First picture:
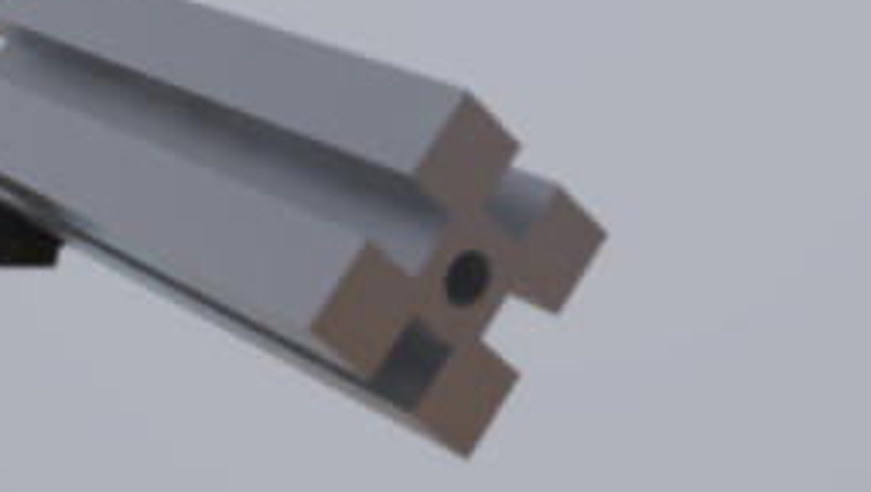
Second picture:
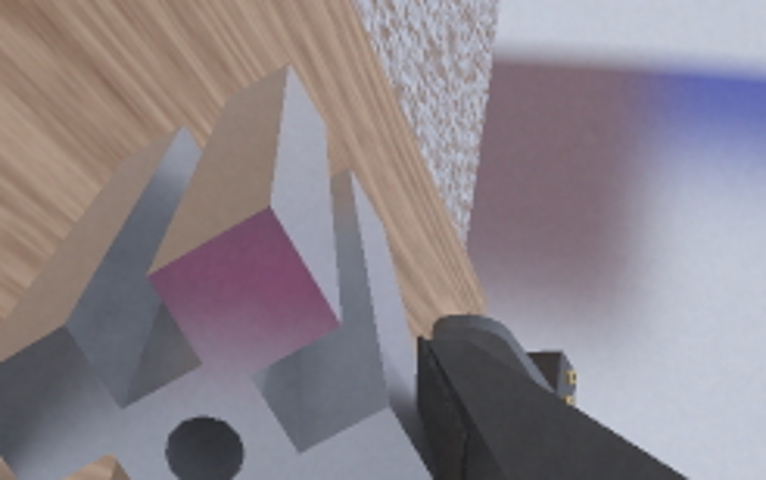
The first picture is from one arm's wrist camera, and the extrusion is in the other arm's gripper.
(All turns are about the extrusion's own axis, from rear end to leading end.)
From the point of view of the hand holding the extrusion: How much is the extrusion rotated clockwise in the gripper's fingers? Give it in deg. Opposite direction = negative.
-30
